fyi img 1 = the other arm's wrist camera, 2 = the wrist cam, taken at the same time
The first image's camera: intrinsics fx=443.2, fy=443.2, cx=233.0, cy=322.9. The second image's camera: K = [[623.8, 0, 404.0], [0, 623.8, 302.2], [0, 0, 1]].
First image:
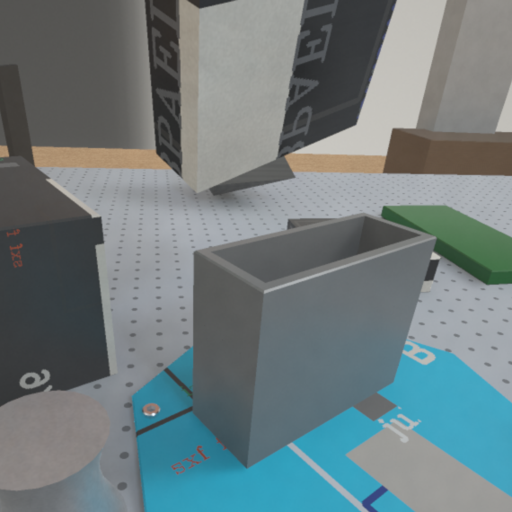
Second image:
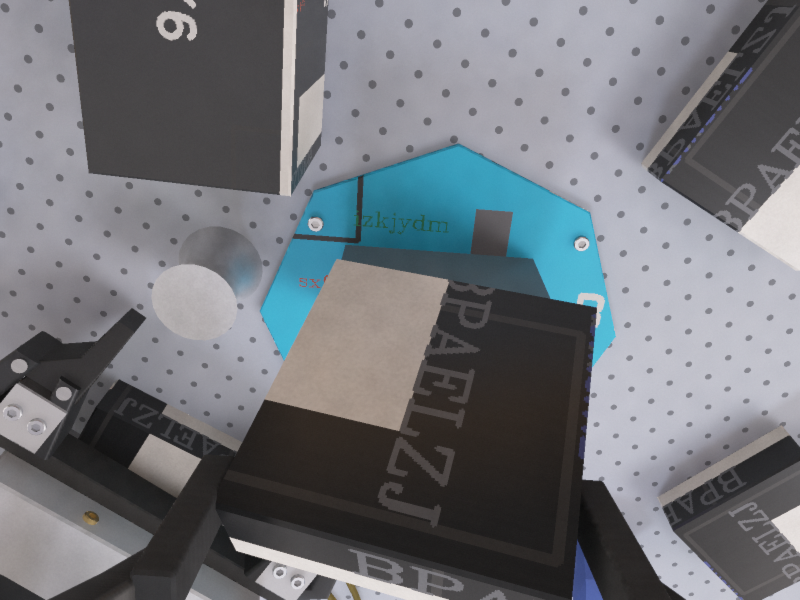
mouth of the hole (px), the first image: [324, 242]
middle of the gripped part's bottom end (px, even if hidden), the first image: [262, 140]
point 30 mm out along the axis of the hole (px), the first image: [346, 112]
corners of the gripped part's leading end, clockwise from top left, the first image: [160, 156], [312, 99], [352, 126], [197, 193]
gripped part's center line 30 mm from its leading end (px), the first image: [280, 15]
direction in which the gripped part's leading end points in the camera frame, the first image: [-0.08, 0.57, 0.82]
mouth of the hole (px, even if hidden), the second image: [441, 365]
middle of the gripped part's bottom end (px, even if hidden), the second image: [459, 309]
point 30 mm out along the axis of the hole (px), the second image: [446, 436]
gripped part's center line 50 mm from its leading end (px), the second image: [398, 518]
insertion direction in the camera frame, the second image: [0.01, -0.45, 0.89]
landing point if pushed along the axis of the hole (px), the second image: [454, 272]
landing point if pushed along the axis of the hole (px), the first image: [256, 213]
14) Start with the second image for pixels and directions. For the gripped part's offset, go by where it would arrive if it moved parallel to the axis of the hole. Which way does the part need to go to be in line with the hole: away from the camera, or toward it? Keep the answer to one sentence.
It needs to go away from the camera.
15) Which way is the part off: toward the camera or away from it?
Toward the camera, 27.0 mm.
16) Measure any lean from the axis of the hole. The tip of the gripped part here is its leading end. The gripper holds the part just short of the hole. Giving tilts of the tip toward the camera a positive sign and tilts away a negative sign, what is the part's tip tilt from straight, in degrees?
+18°
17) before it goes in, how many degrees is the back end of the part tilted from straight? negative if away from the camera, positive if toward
-18°
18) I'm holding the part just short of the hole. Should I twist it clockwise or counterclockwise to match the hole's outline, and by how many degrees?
Clockwise, 2 degrees.
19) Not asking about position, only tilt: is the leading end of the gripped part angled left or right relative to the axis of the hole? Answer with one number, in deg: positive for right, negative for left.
17
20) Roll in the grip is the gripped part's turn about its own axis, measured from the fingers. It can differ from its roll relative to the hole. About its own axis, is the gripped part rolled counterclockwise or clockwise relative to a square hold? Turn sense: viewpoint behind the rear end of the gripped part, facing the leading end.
counterclockwise
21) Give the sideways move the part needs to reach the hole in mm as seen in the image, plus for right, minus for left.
-5.8 mm
